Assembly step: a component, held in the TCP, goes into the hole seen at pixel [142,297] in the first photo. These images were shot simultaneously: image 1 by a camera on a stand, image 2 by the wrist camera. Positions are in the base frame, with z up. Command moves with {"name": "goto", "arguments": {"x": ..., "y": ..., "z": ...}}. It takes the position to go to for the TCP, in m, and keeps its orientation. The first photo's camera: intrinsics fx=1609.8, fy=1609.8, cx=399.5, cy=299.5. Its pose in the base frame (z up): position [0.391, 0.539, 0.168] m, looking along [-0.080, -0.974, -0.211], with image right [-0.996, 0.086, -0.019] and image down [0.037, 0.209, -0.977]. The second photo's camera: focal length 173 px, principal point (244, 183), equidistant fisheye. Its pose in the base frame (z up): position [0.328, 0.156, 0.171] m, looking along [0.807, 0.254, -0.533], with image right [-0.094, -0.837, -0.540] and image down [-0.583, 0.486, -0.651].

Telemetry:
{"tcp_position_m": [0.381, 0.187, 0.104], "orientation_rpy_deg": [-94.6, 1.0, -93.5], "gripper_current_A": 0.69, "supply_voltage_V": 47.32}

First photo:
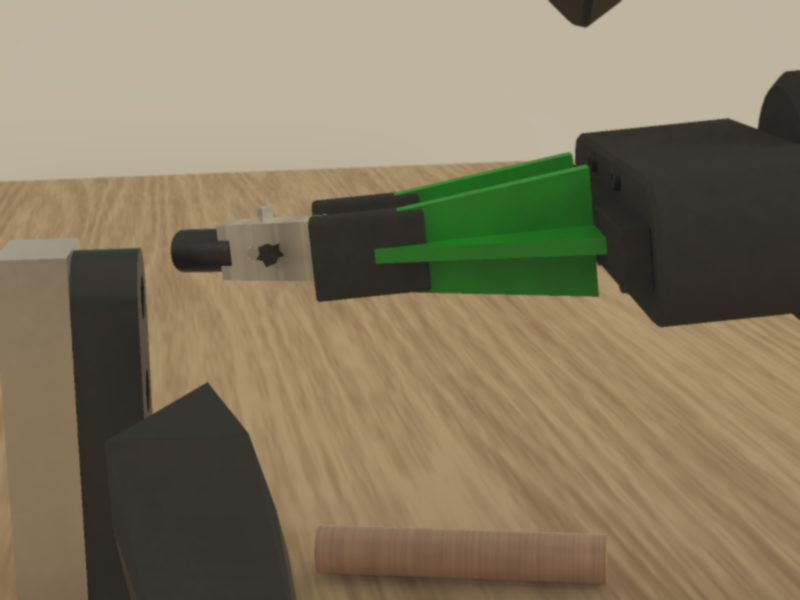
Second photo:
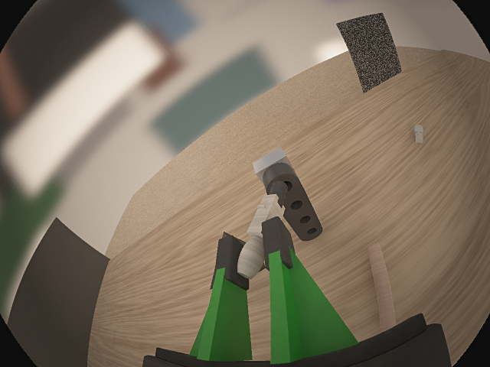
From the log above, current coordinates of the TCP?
[0.381, 0.187, 0.104]
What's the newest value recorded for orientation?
[-94.6, 1.0, -93.5]
